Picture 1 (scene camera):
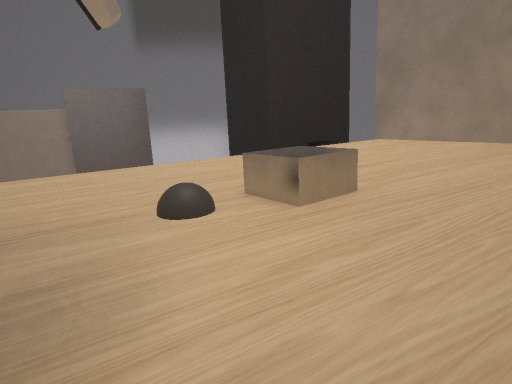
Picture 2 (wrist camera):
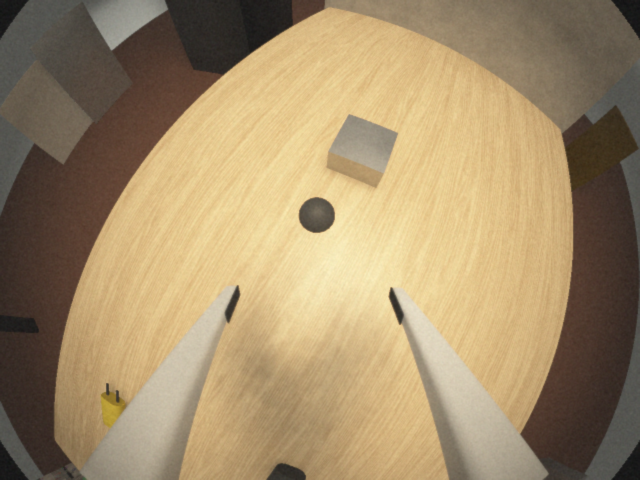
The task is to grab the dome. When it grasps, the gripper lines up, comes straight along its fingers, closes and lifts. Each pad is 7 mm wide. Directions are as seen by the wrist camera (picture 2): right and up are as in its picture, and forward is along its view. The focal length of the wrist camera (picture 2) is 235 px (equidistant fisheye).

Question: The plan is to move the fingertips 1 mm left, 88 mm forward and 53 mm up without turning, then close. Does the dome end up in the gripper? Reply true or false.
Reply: false

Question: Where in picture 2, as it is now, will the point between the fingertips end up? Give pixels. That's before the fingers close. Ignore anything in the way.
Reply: (315, 213)

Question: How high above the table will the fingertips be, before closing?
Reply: 15 mm

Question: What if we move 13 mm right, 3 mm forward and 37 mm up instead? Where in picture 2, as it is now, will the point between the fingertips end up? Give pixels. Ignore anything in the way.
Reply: (338, 224)

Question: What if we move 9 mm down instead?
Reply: (314, 308)

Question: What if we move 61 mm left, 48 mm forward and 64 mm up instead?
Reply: (237, 194)

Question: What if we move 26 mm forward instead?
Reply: (315, 283)

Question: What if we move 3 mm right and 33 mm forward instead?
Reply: (320, 281)

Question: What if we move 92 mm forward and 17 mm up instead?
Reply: (316, 252)

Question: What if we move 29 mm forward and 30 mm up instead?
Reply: (315, 237)

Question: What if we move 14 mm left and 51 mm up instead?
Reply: (288, 199)
